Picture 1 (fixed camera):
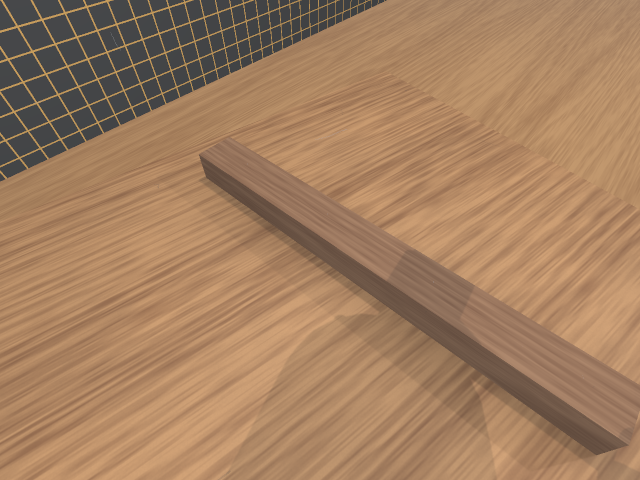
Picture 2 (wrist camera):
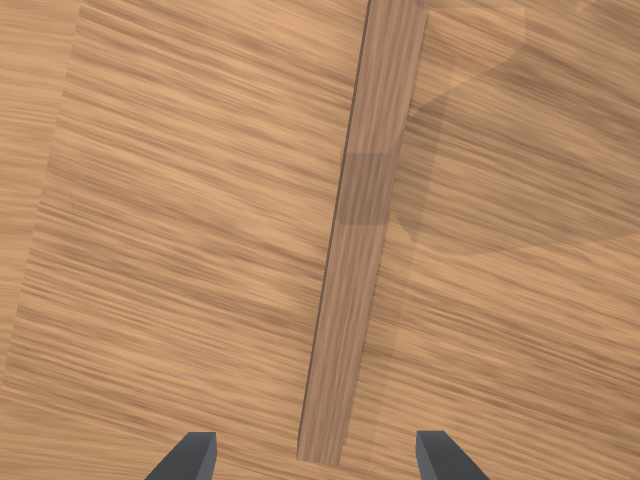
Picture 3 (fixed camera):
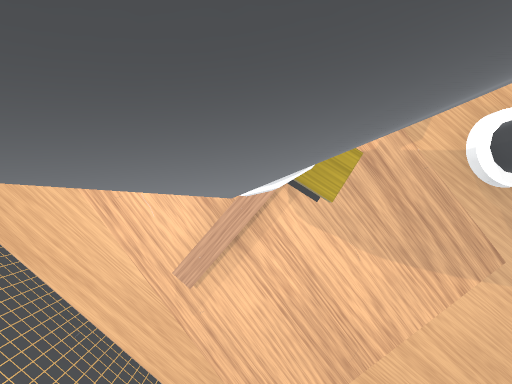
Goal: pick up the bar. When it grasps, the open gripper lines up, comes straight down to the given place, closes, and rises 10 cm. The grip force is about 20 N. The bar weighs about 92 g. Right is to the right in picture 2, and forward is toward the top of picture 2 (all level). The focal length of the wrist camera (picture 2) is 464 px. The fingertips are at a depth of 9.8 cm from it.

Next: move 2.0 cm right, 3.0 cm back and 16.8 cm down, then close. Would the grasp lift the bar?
Yes.

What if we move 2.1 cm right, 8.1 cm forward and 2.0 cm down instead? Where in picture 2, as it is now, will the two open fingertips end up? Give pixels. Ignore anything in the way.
(315, 39) and (520, 39)
